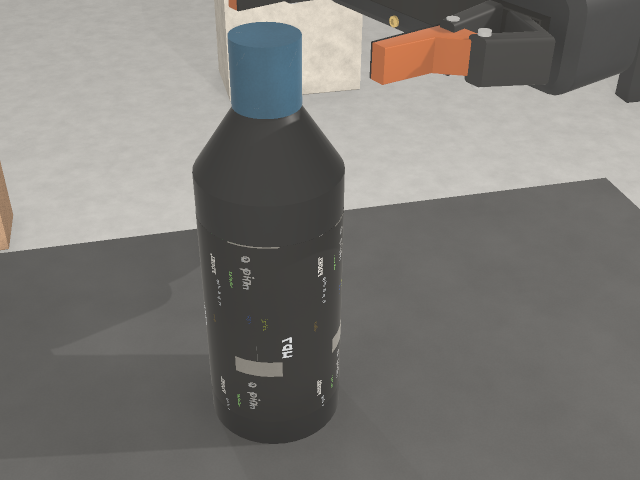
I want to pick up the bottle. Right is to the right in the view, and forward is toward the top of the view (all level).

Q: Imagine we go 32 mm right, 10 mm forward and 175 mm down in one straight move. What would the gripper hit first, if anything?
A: The table
